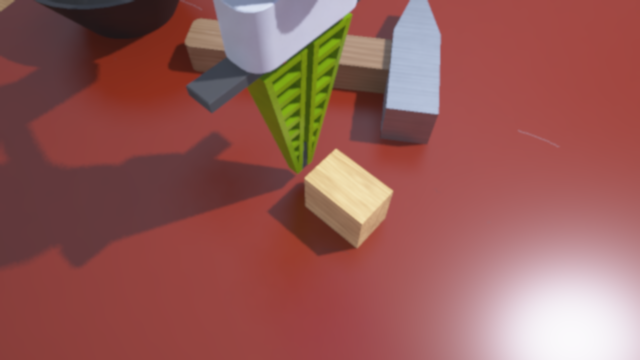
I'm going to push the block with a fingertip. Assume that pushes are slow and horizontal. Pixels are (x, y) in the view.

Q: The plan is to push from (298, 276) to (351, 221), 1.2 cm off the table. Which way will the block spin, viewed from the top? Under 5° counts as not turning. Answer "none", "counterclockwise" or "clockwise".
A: counterclockwise
